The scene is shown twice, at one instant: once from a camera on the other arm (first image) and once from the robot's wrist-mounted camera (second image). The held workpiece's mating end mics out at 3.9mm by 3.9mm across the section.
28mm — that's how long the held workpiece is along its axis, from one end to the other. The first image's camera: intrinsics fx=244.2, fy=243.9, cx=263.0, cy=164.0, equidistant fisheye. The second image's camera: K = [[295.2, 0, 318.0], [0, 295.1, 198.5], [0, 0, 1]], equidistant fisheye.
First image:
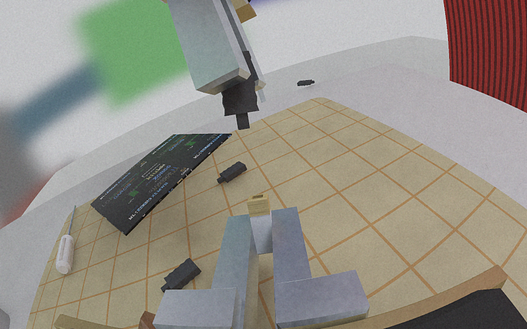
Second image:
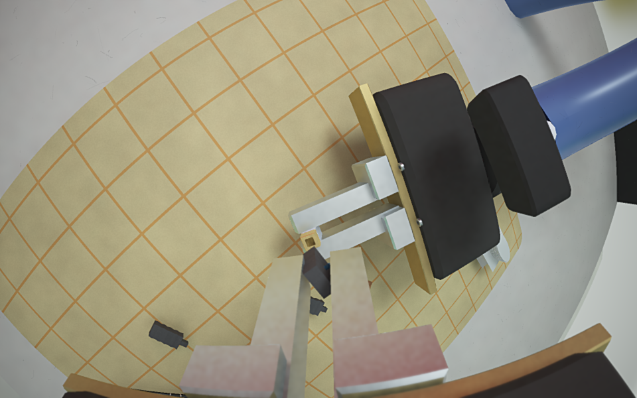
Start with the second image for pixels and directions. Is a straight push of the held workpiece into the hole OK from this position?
Not yet. Tilt the held workpiece's rear end 4.2 degrees left and 4.7 degrees away from the camera, pivoting on its tip. Turn it 15.6 degrees clockwise, as seen from its rear end. Move the held workpiece 4.5 mm left and 3.1 mm away from the camera. Then guide it straight in.
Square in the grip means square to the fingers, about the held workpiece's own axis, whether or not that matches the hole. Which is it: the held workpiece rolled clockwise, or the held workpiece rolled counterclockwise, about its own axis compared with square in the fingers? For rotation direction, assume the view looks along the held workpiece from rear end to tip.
counterclockwise
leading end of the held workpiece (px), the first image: [243, 128]
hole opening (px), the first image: [257, 196]
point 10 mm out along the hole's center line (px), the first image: [252, 172]
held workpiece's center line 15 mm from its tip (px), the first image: [237, 88]
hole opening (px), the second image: [310, 242]
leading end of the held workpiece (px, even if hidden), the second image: [317, 257]
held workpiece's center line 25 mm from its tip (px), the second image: [319, 279]
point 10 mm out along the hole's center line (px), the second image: [308, 248]
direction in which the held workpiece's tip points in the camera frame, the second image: [-0.04, -0.10, 0.99]
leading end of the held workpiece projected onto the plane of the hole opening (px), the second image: [319, 238]
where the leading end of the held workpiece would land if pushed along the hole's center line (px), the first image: [257, 200]
